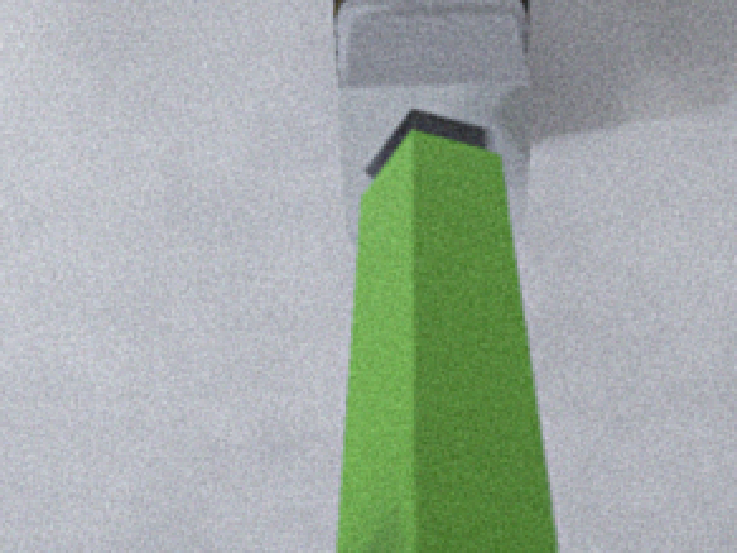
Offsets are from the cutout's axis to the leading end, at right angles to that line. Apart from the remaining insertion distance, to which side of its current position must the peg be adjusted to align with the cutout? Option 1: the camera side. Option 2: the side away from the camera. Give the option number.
2
